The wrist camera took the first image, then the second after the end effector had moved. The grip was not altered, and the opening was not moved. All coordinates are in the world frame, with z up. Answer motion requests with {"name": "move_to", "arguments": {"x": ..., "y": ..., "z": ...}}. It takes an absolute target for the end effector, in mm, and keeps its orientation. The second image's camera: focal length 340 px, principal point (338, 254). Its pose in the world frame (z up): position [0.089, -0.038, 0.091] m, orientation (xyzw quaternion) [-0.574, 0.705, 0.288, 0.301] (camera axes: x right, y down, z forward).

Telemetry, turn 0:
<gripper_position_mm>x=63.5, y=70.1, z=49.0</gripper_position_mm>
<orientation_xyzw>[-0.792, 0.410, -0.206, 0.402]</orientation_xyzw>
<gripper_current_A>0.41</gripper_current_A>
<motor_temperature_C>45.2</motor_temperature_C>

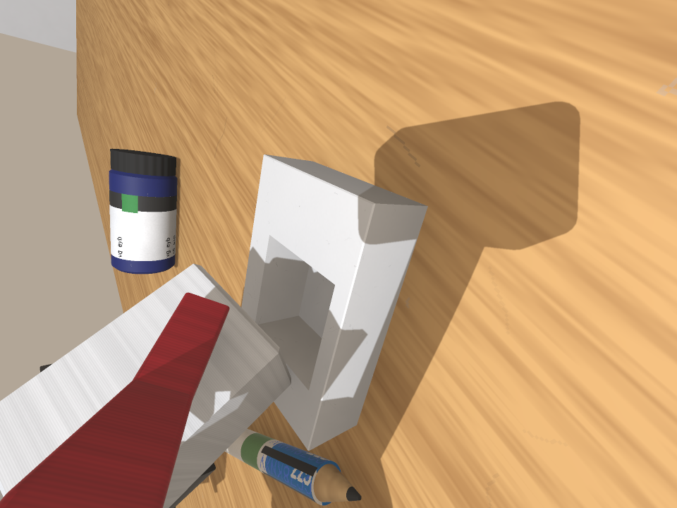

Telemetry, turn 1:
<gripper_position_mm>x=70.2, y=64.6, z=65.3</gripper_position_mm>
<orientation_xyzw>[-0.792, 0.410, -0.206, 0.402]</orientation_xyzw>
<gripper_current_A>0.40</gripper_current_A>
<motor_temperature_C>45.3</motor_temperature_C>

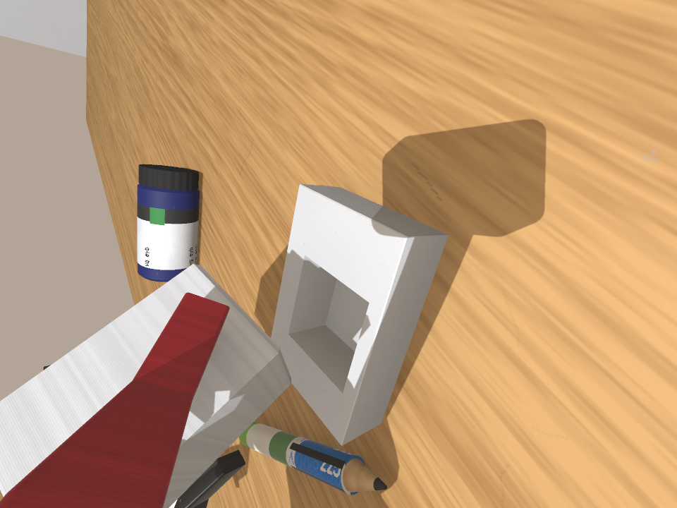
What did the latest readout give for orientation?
[-0.792, 0.410, -0.206, 0.402]

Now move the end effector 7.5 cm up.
{"name": "move_to", "arguments": {"x": 70.2, "y": 64.6, "z": 140.3}}
